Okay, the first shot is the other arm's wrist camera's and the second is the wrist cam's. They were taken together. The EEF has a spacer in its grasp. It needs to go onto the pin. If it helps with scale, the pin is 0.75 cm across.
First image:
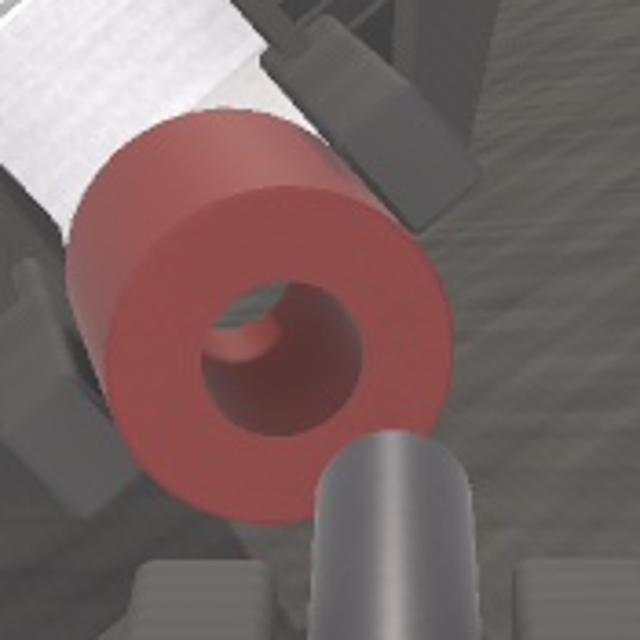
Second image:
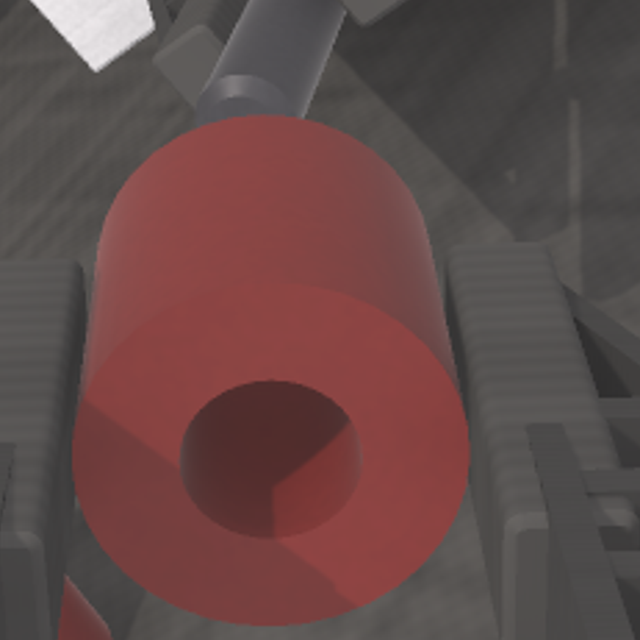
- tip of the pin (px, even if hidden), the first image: (393, 491)
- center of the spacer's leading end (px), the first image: (282, 359)
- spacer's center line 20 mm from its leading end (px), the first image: (225, 265)
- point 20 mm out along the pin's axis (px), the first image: (392, 337)
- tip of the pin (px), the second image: (242, 129)
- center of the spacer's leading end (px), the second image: (264, 267)
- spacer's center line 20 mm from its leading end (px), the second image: (270, 447)
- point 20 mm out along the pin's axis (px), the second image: (174, 278)
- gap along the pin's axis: 21.7 mm
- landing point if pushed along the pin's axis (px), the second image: (326, 104)
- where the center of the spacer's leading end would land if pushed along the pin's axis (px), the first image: (266, 528)
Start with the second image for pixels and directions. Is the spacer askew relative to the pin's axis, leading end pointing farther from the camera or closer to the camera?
farther
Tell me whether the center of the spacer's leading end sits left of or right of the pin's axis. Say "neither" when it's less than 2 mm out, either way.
right
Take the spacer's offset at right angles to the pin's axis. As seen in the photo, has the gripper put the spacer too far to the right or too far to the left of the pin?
It has put it too far to the right.
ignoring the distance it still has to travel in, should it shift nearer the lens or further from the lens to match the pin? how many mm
further from the lens, 4.5 mm
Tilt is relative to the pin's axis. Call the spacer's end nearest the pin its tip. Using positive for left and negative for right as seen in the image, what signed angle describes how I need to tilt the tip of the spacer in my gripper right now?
-10.1°
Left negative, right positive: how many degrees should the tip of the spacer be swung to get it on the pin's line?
10.1°
